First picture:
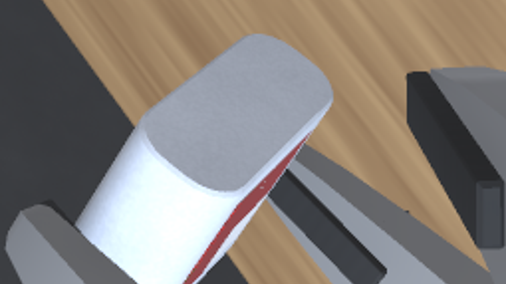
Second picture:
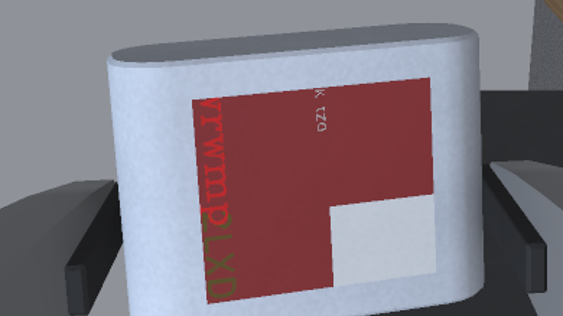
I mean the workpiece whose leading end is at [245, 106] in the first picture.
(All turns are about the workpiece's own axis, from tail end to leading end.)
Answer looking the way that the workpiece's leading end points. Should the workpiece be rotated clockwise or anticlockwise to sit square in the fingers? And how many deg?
anticlockwise, 12°
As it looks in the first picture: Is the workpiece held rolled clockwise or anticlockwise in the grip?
anticlockwise
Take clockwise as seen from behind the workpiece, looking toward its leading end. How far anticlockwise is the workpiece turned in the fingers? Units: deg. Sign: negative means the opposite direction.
-12
